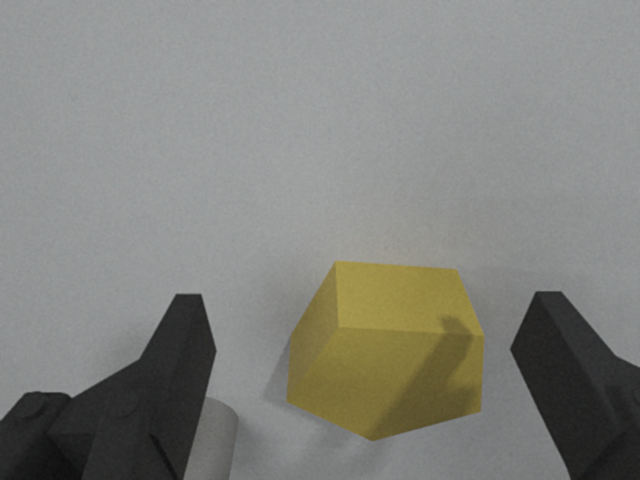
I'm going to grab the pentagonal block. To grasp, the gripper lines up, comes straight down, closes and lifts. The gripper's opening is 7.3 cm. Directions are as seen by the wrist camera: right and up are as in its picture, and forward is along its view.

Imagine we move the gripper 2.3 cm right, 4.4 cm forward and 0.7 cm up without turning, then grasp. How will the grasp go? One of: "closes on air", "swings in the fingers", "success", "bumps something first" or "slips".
success

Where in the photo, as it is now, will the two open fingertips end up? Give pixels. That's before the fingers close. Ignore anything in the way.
[311, 276] and [521, 275]

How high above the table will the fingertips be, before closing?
0.6 cm

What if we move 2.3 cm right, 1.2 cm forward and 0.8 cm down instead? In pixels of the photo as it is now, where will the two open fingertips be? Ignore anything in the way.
[310, 345] and [587, 343]

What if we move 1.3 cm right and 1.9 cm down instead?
[266, 404] and [577, 403]

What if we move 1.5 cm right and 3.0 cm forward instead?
[285, 303] and [519, 302]

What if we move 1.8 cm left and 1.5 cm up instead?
[132, 262] and [443, 259]

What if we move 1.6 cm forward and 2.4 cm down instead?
[226, 400] and [491, 399]

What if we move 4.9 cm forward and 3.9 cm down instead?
[248, 402] and [451, 401]

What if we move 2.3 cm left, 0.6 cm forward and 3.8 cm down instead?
[126, 470] and [417, 468]
